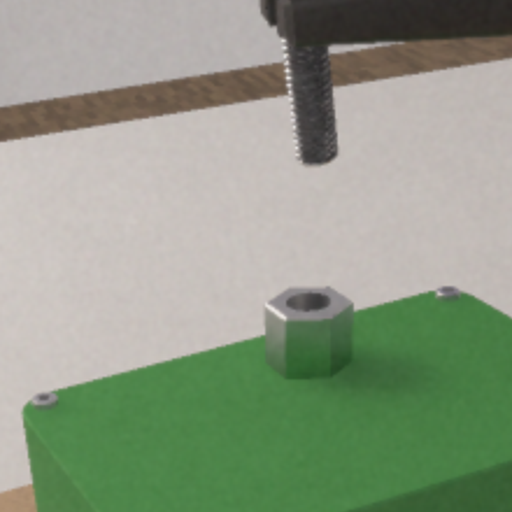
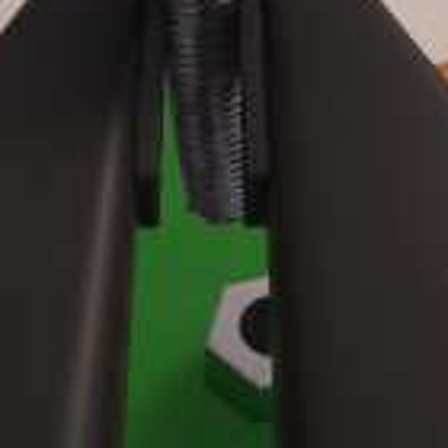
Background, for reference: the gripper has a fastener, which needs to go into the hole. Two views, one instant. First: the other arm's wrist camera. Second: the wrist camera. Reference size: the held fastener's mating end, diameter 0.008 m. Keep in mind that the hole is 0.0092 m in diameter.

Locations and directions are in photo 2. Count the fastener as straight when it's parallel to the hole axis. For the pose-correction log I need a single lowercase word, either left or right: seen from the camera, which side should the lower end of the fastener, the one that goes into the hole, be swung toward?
left
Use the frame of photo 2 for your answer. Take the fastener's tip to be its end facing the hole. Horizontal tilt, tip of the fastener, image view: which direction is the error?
Right
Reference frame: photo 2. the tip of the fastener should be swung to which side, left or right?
left
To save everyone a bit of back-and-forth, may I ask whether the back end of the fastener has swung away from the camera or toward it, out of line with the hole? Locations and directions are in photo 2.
Away
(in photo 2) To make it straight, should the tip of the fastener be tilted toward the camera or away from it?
The tip should be tilted 7.0° away from the camera.
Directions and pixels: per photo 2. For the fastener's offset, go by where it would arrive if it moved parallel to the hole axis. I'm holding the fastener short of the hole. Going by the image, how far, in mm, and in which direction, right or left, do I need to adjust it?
7.6 mm, right
